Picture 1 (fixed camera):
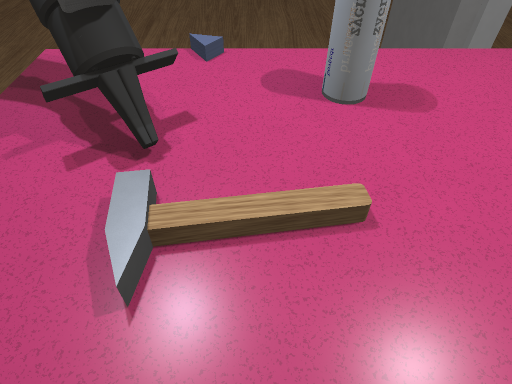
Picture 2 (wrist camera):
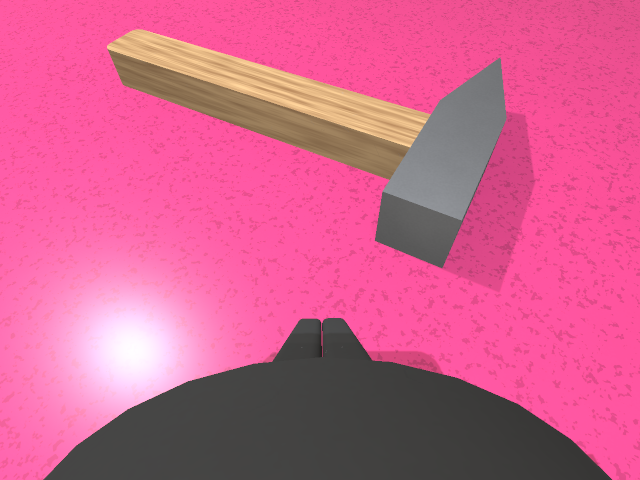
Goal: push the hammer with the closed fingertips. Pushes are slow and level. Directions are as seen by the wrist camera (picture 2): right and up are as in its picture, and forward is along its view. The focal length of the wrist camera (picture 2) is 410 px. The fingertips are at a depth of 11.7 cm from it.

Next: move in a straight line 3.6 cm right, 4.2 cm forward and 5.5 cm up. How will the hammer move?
It slides along with almost no turn.
